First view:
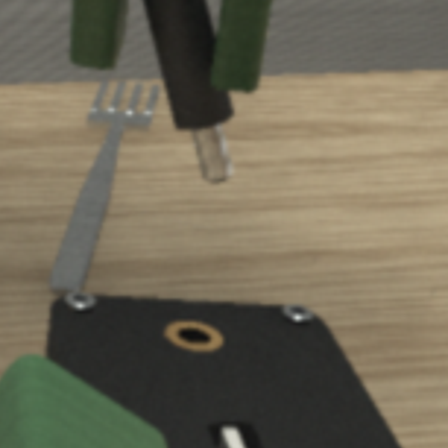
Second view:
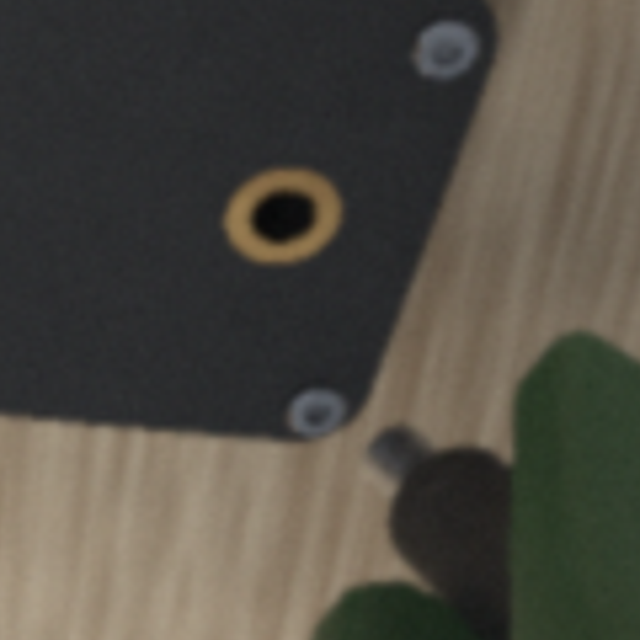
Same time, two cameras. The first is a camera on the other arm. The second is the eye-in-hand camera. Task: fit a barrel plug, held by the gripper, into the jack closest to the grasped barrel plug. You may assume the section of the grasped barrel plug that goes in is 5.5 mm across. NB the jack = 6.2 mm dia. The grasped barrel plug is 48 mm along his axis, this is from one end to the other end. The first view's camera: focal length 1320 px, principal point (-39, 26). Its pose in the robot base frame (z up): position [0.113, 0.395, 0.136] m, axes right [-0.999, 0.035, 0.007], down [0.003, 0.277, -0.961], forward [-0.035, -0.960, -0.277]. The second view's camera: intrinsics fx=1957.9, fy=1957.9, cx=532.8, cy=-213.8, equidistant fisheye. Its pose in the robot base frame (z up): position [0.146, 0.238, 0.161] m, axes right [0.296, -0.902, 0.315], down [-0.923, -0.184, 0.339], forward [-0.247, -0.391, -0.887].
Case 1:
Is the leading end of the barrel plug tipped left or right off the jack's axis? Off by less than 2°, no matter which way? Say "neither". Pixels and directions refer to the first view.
right
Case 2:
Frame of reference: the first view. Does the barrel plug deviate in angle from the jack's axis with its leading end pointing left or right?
right
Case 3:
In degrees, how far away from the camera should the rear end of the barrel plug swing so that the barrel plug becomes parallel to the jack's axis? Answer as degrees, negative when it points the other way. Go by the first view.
0
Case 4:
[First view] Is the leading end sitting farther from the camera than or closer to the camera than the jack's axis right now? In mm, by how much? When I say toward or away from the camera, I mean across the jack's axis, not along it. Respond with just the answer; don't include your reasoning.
3.4 mm farther
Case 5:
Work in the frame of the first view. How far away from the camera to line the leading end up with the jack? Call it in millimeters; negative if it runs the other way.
-3.4
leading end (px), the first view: (219, 178)
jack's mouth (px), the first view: (194, 336)
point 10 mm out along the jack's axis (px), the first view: (201, 285)
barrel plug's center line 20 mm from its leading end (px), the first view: (192, 70)
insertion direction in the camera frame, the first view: [-0.08, 0.96, 0.27]
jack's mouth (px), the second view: (283, 216)
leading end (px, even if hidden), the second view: (391, 453)
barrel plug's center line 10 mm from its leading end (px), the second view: (448, 505)
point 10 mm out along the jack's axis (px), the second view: (306, 286)
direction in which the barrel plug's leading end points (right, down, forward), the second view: [-0.47, -0.09, 0.88]
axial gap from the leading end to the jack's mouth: 29.0 mm
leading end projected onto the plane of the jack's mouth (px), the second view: (314, 232)
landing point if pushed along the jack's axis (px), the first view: (197, 327)
